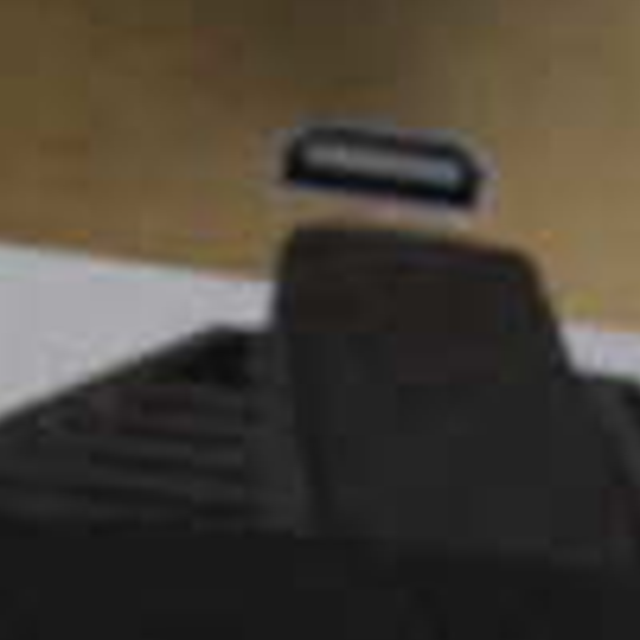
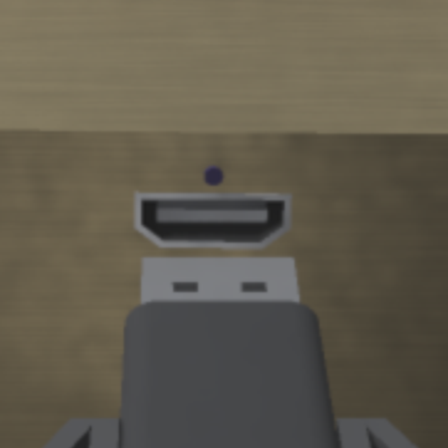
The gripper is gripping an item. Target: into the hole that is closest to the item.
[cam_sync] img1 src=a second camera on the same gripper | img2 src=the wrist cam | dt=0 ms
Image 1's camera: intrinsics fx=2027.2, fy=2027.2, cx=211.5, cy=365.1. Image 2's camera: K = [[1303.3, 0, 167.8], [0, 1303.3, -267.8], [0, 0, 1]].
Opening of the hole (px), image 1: (383, 166)
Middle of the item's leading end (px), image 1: (389, 251)
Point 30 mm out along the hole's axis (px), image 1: (422, 336)
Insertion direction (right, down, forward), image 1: [0.00, -0.42, 0.91]
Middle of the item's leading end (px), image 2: (217, 276)
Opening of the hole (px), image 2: (212, 220)
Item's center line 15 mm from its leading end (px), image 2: (224, 398)
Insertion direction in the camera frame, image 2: [0.00, -0.26, 0.97]
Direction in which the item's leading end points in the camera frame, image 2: [0.00, -0.26, 0.97]
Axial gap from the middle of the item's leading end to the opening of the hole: 11 mm
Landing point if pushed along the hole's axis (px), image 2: (213, 202)
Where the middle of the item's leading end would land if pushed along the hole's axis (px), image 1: (377, 193)
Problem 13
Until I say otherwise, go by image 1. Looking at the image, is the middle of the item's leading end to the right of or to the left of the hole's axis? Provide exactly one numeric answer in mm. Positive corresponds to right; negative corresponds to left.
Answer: -1
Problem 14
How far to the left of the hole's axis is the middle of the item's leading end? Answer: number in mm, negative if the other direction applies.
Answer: 1
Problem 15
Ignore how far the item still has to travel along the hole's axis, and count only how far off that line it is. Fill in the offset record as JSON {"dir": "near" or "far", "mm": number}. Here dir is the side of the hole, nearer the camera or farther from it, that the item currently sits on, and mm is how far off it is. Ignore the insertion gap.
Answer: {"dir": "far", "mm": 2}
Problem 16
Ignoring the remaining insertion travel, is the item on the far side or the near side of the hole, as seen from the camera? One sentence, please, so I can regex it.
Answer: It is on the far side.
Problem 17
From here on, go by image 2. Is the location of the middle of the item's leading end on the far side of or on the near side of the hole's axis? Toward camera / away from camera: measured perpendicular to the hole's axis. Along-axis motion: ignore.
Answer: Near side
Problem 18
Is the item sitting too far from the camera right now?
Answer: No
